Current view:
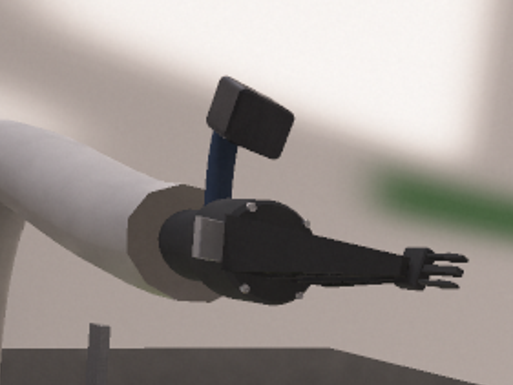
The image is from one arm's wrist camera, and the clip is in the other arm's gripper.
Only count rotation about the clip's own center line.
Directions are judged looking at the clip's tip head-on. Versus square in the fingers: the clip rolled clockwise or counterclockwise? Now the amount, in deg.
16 degrees clockwise
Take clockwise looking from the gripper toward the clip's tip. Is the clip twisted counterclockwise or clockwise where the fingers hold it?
Counterclockwise
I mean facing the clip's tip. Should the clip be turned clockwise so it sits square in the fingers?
No
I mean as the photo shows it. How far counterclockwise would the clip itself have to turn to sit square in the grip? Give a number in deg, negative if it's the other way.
+16
